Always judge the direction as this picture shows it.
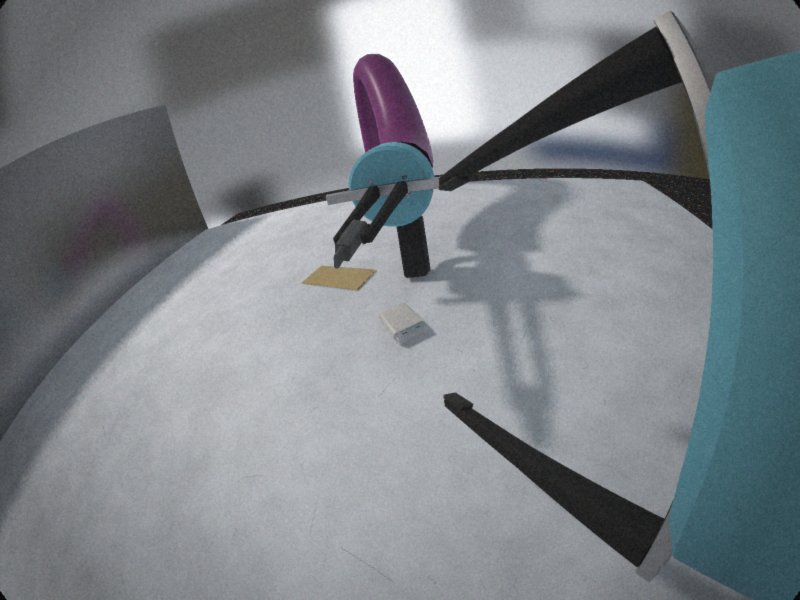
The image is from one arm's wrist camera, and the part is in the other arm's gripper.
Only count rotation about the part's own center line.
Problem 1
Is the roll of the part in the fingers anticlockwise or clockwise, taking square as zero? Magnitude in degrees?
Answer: Clockwise, 17 deg
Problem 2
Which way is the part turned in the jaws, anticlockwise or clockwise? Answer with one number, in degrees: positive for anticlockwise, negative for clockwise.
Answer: -17
